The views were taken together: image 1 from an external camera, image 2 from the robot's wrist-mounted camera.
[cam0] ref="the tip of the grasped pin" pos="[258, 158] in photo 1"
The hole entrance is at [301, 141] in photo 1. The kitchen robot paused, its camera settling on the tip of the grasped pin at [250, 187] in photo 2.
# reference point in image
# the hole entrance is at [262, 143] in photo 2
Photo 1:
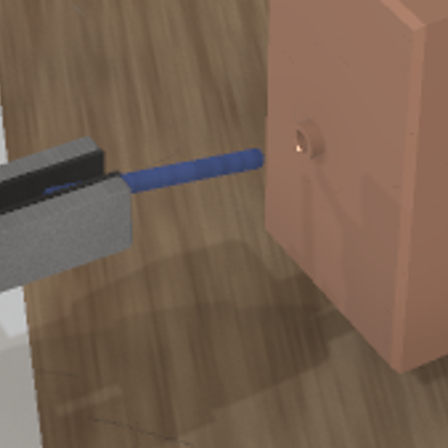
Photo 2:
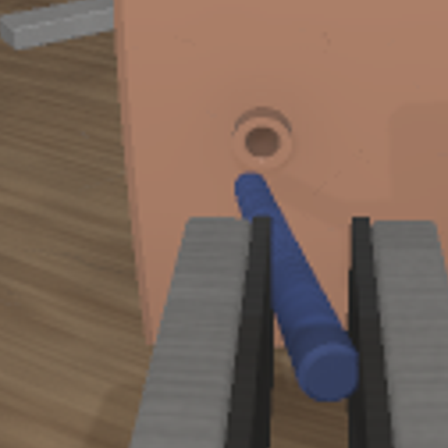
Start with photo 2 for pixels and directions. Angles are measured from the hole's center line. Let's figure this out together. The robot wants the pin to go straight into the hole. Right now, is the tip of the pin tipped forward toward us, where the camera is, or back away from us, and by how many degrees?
Back away from us, 18 degrees.

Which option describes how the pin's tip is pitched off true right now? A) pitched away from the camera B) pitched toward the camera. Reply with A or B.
A

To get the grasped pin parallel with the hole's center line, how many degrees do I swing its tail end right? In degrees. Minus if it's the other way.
-6

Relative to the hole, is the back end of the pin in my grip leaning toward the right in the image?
Yes

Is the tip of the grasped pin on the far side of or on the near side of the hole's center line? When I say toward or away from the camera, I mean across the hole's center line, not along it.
far side

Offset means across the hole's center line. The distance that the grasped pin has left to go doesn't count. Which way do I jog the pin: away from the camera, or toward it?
toward
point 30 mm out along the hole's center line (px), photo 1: [189, 184]
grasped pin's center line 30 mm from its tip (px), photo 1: [159, 177]
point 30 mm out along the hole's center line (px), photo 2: [258, 257]
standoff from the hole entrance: 10 mm
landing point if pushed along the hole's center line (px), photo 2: [252, 152]
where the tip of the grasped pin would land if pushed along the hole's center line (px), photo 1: [297, 143]

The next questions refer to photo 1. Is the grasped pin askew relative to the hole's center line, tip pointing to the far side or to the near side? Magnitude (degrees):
far side, 18°

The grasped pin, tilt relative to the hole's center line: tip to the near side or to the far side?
far side
